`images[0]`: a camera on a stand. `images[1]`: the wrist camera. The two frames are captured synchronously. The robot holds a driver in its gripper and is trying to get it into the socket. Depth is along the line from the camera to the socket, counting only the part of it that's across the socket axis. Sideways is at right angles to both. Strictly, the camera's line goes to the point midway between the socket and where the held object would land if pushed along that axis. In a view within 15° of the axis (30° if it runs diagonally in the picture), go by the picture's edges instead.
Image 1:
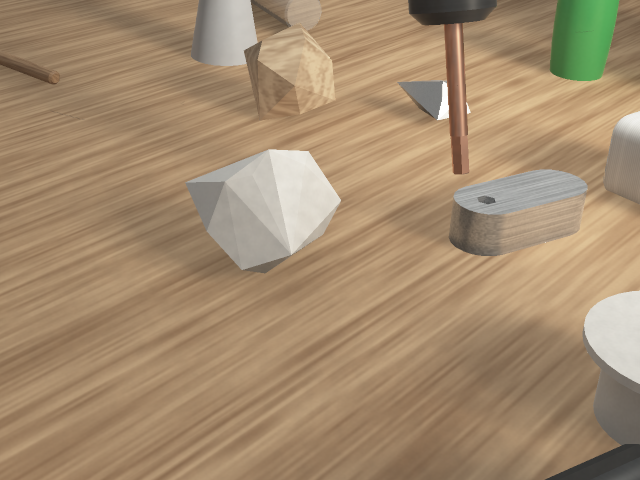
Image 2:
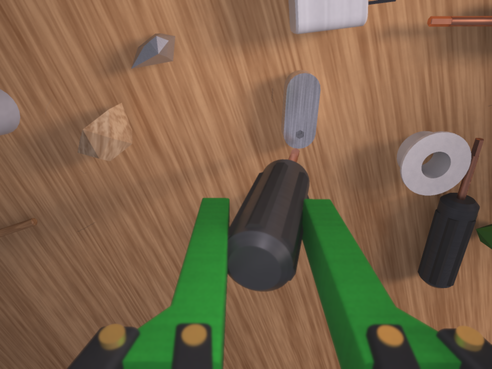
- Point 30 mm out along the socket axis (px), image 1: [501, 91]
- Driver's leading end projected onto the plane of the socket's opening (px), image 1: [457, 201]
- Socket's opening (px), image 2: [299, 134]
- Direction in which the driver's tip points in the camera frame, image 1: [0.09, 0.96, 0.27]
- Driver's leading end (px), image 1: [460, 173]
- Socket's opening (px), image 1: [486, 199]
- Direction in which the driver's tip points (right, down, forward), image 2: [0.25, -0.41, 0.88]

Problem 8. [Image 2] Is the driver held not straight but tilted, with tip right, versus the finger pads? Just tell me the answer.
Yes

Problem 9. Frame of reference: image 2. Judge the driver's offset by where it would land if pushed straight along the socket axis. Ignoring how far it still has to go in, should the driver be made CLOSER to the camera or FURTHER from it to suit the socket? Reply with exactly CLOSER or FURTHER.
CLOSER

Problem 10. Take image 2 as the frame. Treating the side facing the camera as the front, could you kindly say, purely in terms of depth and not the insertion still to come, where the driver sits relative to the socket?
Behind it

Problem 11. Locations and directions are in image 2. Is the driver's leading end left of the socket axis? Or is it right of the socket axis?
Left

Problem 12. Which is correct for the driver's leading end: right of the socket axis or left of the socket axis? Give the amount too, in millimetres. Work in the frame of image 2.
Left, 6.1 mm
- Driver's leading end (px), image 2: [295, 151]
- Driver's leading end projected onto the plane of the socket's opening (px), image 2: [293, 146]
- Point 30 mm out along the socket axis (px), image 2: [309, 153]

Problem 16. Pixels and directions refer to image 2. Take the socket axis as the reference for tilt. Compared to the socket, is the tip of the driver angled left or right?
Right.
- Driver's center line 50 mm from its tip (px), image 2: [282, 190]
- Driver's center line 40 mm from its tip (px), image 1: [452, 15]

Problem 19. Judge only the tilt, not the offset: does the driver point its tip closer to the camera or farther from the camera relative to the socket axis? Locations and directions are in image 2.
Farther

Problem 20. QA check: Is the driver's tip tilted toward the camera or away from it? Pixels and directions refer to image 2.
The tip is tilted 8° away from the camera.

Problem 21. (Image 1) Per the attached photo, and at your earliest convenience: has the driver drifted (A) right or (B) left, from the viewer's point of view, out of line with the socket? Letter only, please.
B

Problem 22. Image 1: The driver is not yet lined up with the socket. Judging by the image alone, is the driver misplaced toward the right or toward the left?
Toward the left

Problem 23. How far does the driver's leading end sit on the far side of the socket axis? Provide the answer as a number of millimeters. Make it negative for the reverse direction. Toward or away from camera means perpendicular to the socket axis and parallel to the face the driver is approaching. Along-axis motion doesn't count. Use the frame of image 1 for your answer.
-2.7

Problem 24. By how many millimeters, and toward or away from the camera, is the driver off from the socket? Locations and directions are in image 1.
2.7 mm toward the camera.
